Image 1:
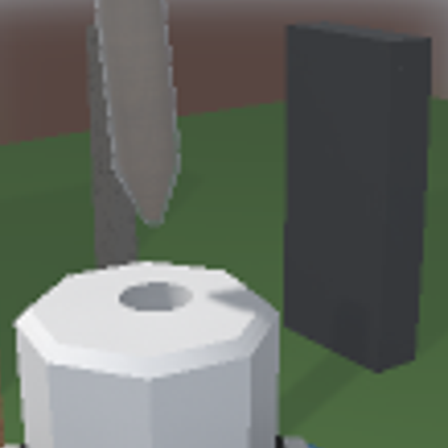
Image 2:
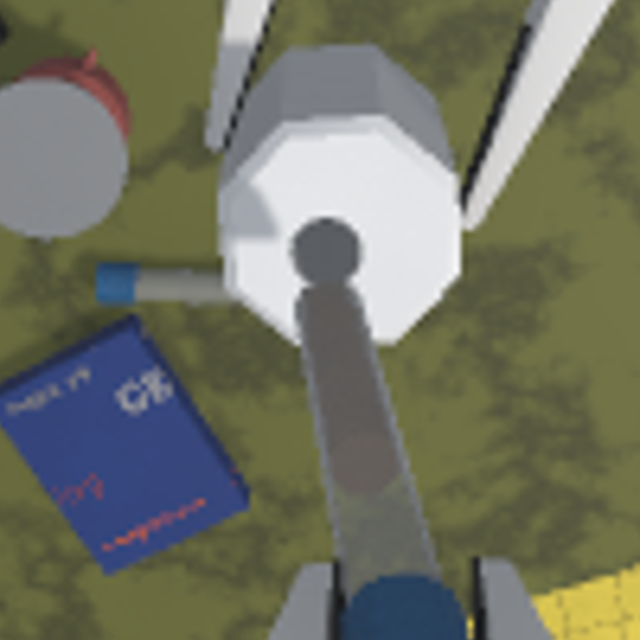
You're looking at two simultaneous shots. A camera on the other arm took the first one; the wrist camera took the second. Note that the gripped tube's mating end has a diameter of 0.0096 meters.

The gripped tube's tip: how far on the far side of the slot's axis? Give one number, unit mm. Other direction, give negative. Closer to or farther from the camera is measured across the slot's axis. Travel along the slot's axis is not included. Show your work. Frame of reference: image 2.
Image 2: tip at [323, 287], slot at [326, 252]
Image 1: tip at [153, 223], slot at [155, 296]
Let g be the gap along the axis, d the offset away from image 2's camera, and s the offset to the right in image 2
s ≈ -0.4 mm
In image 2 it looks 5.0 mm out along the axis: 0.33 g + 0.94 d = 5.0
In image 1 it looks 10.6 mm out along the axis: 0.92 g + 0.37 d - 0.13 s = 10.6
Solving: g = 10.9 mm, d = 1.5 mm
=> 1.5
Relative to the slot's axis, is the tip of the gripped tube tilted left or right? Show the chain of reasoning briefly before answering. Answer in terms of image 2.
Tip at [323, 287]
50 mm back along its center line: [358, 437]
If it were straight, that would be at [325, 439]
The difference has a component of 32.3 px right
At about 8.61 px/mm, that's 32.3 / 8.61 = 3.8 mm
Its rear end leans asin(3.8 / 50) = 4° that way, so its tip points left
=> Left
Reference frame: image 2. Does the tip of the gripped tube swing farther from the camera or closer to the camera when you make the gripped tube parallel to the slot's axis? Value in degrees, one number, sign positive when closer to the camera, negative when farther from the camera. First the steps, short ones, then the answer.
If it were straight, the gripped tube would be seen about 21° from end-on
It's seen about 21° from end-on
Its rear end leans 21 - 21 = 0°
=> 0
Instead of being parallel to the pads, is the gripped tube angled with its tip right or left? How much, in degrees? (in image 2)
Left, 6°
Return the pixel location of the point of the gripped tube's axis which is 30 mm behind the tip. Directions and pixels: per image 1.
[131, 18]
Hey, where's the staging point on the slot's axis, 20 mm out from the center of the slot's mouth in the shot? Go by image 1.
[152, 165]
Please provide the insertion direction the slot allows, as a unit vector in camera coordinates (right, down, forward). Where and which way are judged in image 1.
[0.03, 0.93, 0.37]
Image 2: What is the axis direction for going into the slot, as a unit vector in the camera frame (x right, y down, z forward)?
[-0.04, -0.37, 0.93]
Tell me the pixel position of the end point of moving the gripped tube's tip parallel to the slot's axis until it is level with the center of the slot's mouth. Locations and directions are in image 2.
[323, 262]
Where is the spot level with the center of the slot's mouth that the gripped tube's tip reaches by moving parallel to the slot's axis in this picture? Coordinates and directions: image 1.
[155, 292]
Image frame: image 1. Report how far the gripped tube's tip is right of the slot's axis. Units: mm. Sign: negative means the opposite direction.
-0.1
